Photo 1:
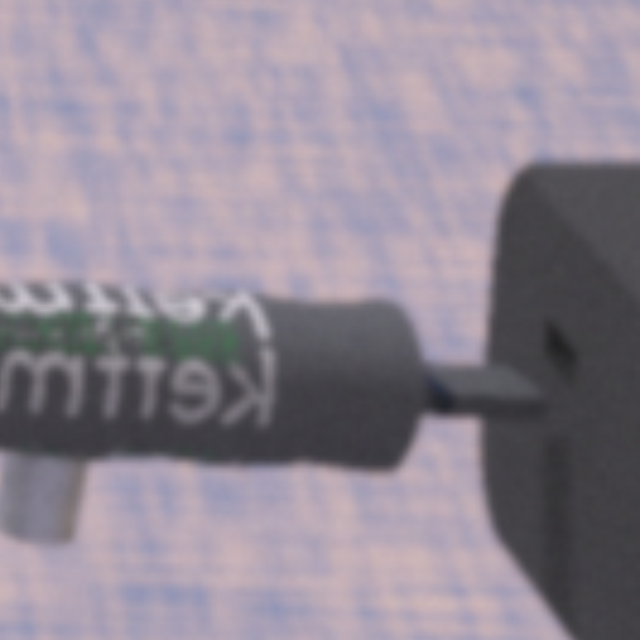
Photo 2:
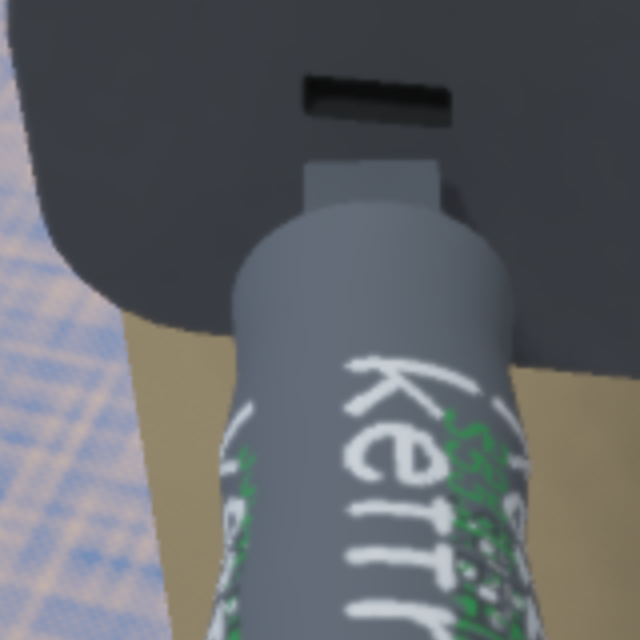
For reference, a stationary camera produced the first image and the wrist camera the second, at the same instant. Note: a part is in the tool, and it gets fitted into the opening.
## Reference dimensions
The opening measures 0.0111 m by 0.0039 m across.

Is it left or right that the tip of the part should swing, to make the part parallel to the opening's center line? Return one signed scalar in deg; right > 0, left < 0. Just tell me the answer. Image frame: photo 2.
+8
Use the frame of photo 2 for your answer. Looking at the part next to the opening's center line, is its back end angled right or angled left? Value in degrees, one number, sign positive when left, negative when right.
-8
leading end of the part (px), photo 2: (372, 174)
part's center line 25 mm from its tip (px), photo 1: (299, 382)
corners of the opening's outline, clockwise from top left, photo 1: (547, 317), (577, 352), (573, 390), (544, 353)
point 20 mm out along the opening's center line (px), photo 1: (365, 355)
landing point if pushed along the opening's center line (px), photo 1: (557, 393)
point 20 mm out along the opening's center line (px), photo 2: (325, 290)
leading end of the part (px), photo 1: (526, 394)
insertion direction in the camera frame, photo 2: [0.16, -0.71, 0.69]
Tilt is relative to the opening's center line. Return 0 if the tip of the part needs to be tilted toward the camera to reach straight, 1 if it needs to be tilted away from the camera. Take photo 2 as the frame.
0
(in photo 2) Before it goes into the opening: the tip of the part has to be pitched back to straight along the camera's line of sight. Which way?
Toward the lens
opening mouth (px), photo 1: (560, 353)
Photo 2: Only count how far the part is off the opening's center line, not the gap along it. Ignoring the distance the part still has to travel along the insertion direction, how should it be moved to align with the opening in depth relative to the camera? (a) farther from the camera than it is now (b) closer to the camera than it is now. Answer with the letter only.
b
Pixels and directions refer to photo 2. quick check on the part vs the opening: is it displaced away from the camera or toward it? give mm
away from the camera, 4 mm
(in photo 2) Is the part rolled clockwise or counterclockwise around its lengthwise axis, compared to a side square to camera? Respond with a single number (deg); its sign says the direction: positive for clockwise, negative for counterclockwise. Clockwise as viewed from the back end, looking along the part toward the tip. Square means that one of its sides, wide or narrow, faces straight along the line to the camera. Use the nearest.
-1
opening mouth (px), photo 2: (376, 101)
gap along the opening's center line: 3 mm
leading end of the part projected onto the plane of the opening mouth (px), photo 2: (379, 146)
